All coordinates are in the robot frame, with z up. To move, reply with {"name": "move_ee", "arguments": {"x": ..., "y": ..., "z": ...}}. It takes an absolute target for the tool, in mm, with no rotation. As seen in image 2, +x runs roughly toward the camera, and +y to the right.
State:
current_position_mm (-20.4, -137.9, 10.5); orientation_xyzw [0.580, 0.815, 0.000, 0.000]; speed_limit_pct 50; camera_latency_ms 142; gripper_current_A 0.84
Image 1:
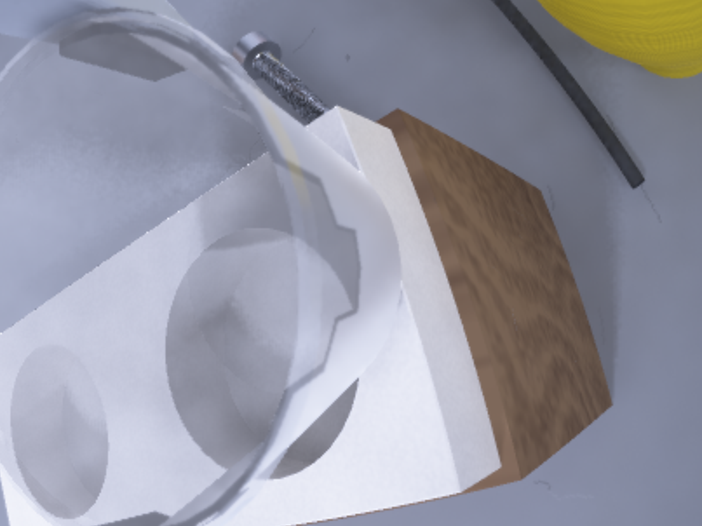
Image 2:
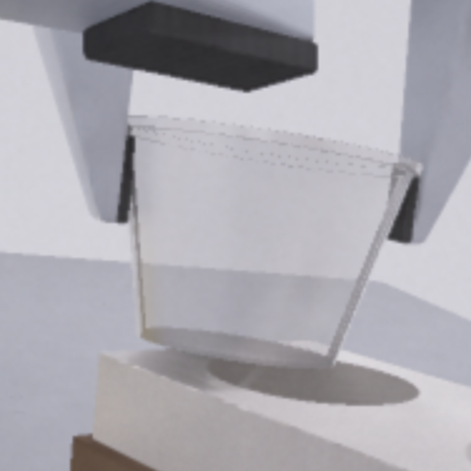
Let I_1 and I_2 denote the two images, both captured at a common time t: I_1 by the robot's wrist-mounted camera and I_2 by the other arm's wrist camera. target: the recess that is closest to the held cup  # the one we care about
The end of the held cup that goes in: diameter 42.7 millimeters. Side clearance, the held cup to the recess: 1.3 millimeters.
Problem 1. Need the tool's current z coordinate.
10.5
